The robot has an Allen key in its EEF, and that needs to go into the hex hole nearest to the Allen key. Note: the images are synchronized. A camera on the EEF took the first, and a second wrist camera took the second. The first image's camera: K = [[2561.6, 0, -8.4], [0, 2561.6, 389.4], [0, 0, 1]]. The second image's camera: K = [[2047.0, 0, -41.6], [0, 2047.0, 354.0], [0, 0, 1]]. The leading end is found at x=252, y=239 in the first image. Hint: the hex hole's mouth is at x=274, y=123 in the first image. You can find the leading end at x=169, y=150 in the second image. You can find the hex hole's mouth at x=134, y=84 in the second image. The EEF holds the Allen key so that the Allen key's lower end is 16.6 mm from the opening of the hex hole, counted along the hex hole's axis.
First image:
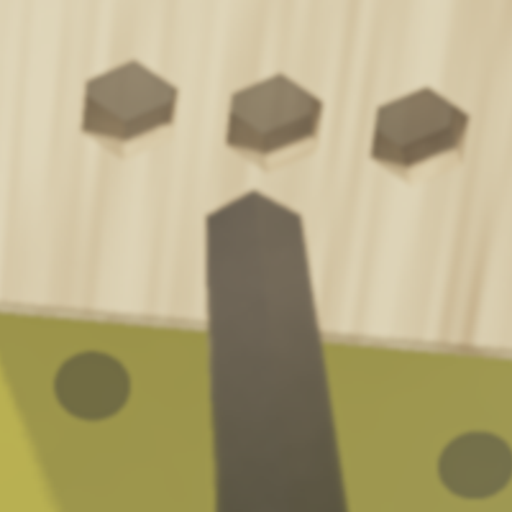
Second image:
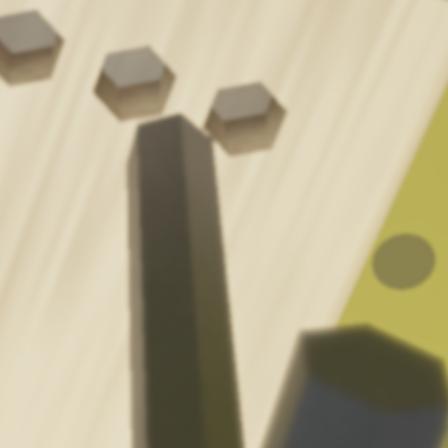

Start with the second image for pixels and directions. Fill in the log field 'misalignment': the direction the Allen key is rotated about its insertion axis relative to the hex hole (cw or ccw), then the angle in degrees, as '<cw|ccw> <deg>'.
ccw 6

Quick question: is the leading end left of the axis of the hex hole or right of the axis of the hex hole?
right

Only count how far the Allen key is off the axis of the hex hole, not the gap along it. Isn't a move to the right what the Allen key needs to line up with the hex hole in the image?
No

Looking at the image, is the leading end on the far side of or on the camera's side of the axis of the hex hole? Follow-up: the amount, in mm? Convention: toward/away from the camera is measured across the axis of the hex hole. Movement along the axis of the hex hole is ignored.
1.0 mm to the camera's side

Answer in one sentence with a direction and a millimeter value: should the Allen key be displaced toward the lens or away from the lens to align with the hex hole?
It should be displaced 1.0 mm away from the lens.

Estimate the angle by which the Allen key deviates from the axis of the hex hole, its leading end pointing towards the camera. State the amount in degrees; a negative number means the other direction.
+2

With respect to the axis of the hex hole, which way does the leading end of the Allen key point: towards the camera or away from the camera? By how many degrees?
2° towards
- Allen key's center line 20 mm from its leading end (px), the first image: x=265, y=362
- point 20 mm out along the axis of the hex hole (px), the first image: x=288, y=234
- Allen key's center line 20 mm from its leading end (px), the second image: x=177, y=279
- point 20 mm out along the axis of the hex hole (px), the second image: x=139, y=182
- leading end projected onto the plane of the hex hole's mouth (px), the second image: x=162, y=70
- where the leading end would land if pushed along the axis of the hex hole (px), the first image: x=244, y=147

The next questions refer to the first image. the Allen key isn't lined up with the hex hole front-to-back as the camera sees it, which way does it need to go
forward, toward the camera

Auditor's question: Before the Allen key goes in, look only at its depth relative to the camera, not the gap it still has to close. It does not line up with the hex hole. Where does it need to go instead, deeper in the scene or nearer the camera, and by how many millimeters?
Nearer the camera, 1.4 mm
